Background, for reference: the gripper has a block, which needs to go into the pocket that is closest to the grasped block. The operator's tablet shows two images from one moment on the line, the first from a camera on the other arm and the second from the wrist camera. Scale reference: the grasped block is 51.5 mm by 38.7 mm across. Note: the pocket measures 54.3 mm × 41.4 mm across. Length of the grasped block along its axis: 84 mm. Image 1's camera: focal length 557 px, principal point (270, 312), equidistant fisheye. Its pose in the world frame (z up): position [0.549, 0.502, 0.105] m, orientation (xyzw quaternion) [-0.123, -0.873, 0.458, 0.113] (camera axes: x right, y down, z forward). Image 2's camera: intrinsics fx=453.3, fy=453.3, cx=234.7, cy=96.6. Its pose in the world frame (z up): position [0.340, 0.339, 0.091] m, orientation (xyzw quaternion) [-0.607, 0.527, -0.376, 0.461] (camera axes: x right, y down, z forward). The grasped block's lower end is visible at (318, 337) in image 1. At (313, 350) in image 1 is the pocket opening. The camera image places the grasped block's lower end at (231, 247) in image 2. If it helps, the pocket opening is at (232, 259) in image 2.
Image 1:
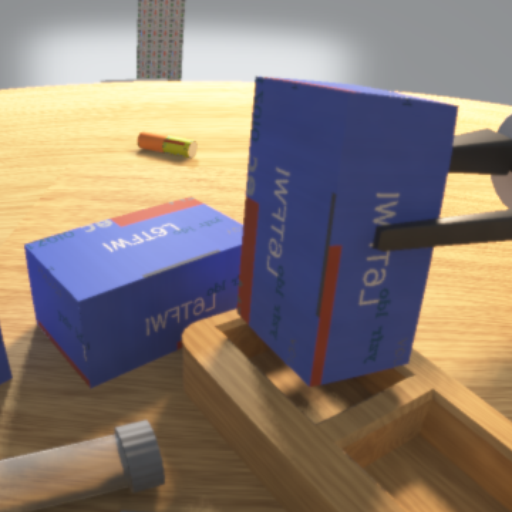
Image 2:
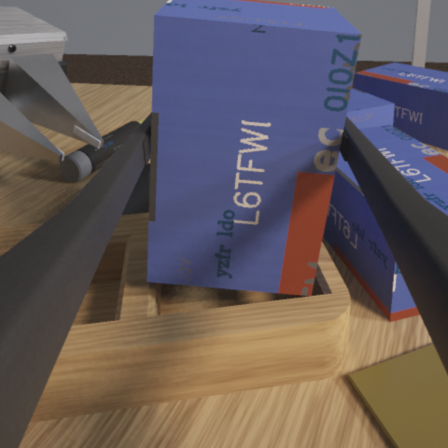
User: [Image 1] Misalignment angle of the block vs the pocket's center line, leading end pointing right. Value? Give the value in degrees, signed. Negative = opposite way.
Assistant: 1

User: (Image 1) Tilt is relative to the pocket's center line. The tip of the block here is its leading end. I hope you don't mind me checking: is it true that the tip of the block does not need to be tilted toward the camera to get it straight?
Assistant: Yes

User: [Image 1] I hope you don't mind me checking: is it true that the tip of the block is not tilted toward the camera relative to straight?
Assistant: No

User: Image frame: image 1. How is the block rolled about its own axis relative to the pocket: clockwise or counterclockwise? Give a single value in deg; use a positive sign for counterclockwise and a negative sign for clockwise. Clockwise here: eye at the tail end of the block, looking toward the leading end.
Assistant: -9

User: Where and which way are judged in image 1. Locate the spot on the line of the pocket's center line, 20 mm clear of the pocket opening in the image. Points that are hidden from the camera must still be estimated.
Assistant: (320, 302)

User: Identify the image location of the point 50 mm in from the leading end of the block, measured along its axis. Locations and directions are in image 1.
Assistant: (338, 195)

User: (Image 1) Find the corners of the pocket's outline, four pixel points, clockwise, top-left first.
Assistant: (221, 327), (310, 298), (408, 374), (316, 419)

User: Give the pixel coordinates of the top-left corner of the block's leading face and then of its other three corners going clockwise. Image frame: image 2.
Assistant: (167, 209), (298, 220), (311, 296), (147, 281)

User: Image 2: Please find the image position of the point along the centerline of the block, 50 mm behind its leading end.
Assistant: (245, 118)

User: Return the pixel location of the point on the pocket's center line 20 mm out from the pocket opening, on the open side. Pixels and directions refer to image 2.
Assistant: (230, 210)

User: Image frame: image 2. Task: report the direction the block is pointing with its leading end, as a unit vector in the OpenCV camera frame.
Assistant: [-0.09, 0.93, 0.36]

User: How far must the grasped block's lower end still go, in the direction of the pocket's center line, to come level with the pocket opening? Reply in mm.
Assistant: 5.6 mm

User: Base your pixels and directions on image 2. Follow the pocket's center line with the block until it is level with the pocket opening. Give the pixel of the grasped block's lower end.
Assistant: (231, 261)

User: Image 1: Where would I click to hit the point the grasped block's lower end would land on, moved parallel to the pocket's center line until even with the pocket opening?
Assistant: (316, 350)

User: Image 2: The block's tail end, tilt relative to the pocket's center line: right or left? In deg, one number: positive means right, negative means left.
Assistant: 7
